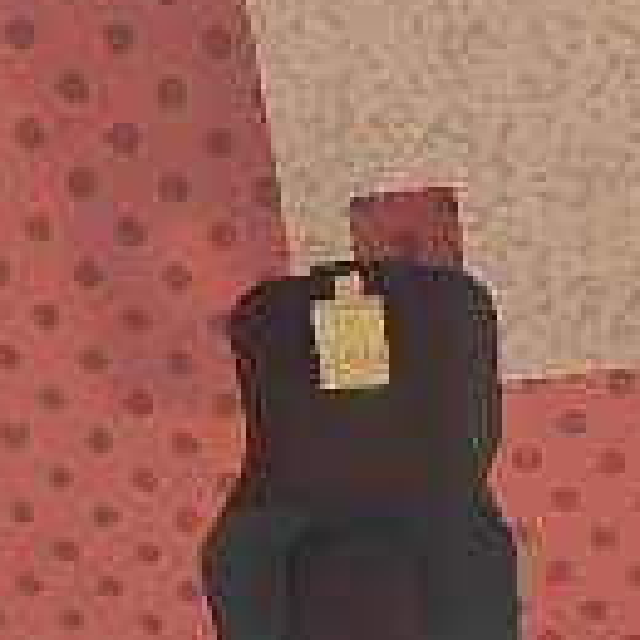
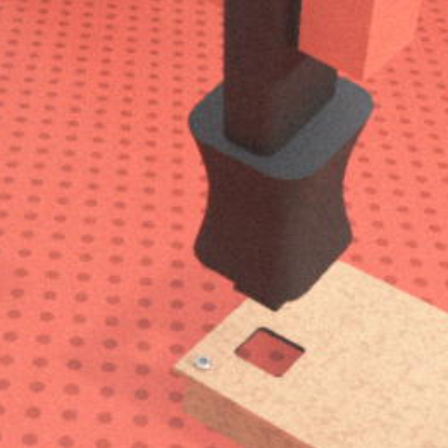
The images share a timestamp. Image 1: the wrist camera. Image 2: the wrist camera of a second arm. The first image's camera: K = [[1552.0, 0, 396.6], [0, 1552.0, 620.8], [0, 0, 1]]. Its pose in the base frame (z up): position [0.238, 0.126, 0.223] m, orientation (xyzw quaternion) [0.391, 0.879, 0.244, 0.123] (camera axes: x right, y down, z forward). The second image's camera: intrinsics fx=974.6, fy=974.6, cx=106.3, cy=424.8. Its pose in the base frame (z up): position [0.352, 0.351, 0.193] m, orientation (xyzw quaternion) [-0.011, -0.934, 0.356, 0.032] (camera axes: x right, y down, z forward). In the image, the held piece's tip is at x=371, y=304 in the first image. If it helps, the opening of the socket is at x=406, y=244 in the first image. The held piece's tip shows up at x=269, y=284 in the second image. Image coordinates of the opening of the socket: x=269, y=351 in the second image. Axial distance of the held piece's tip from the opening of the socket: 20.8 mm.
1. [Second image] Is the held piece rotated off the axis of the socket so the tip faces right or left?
Right

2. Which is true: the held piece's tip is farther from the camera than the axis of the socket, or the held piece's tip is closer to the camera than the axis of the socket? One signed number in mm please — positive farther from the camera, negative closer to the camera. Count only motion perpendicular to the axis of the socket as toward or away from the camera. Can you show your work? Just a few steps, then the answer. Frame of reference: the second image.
The second image: tip at x=269, y=284, socket at x=269, y=351
The first image: tip at x=371, y=304, socket at x=406, y=244
Let g be the gap along the axis, d the offset away from the second image's camera, and s the offset to the right in the second image
s ≈ -3.9 mm
In the second image it looks 16.2 mm out along the axis: 0.74 g + 0.67 d + 0.01 s = 16.2
In the first image it looks 7.5 mm out along the axis: 0.31 g - 0.79 d - 0.53 s = 7.5
Solving: g = 20.8 mm, d = 1.3 mm
Final answer: 1.3

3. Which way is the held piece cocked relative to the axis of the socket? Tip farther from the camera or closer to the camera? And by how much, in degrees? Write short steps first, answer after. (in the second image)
If it were straight, the held piece would be seen about 51° from end-on
It's seen about 39° from end-on
Its rear end leans 51 - 39 = 12° closer to the camera, so its tip points farther from the camera
Final answer: 12° farther

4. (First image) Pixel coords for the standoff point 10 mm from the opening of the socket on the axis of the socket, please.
x=405, y=269

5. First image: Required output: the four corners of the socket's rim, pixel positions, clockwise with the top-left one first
x=345, y=197, x=454, y=184, x=466, y=290, x=361, y=302

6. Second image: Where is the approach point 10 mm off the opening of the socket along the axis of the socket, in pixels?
x=276, y=323

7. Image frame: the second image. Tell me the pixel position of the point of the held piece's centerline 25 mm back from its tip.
x=273, y=214

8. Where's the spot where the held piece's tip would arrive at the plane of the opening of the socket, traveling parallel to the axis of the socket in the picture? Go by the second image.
x=256, y=344

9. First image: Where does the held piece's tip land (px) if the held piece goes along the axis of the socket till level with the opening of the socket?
x=377, y=250

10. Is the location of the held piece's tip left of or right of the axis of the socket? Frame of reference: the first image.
Left
